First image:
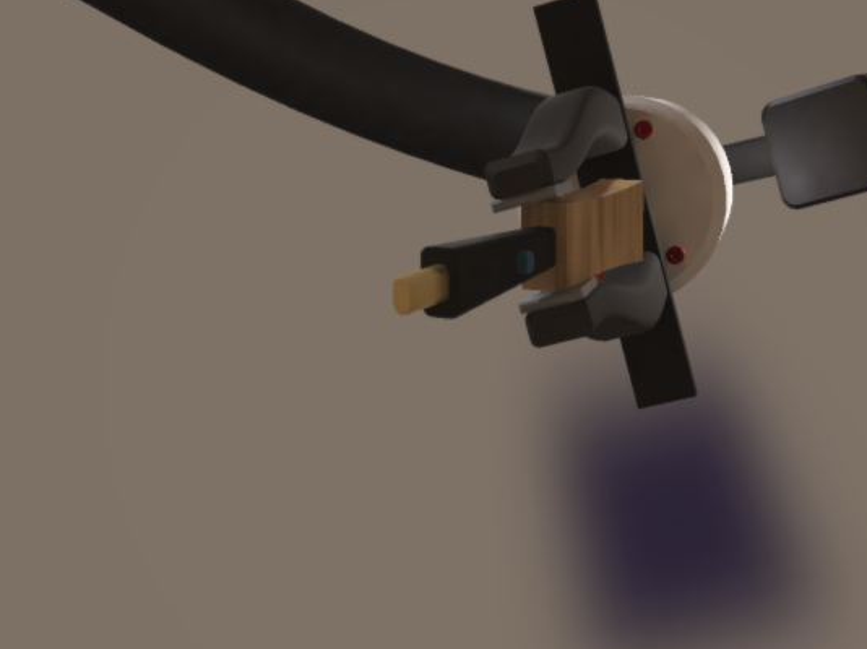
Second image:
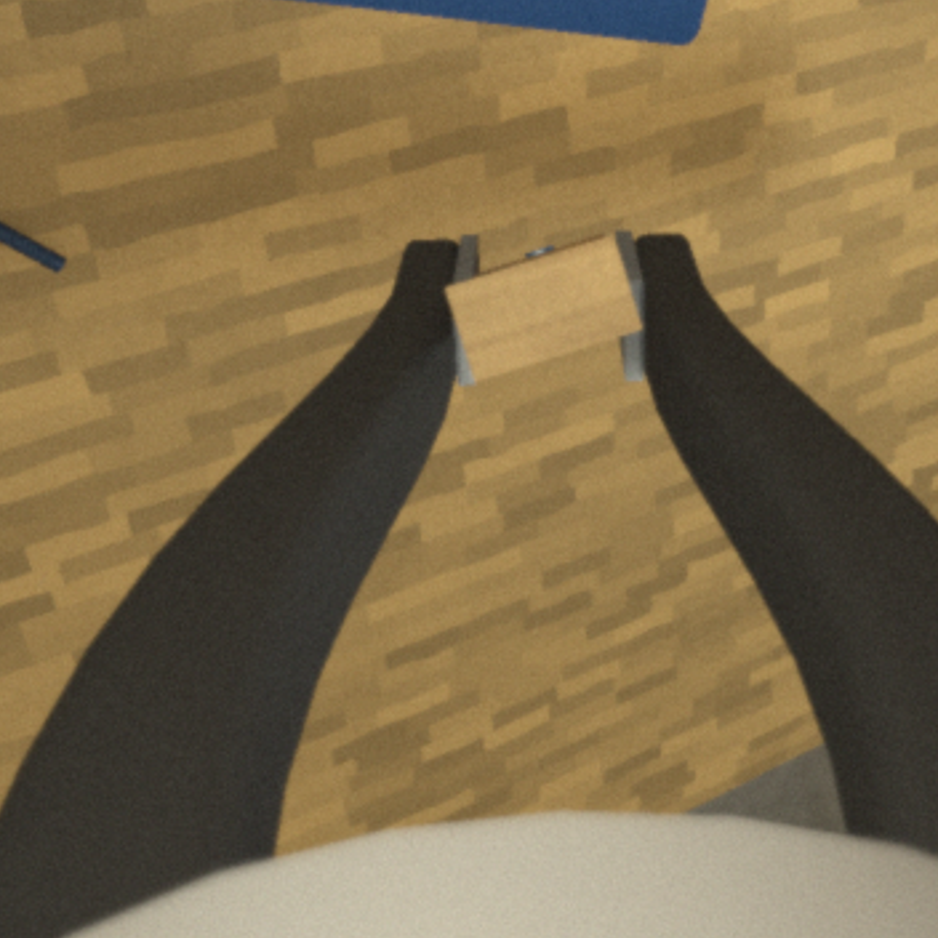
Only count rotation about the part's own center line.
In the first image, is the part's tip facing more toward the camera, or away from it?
Toward
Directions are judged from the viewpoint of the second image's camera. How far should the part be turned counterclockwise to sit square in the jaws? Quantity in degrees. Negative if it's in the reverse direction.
-15.9
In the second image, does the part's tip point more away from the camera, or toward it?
Away
